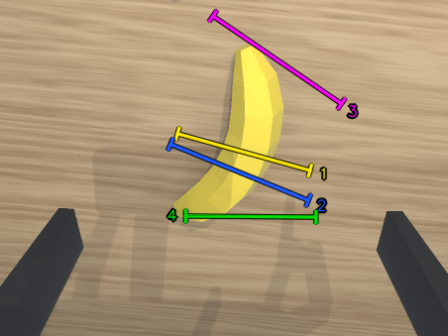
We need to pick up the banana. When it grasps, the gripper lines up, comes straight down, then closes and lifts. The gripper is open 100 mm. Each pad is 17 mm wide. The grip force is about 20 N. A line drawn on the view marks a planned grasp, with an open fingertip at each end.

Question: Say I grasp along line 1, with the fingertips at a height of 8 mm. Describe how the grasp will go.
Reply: It's held firmly, and lifts cleanly.
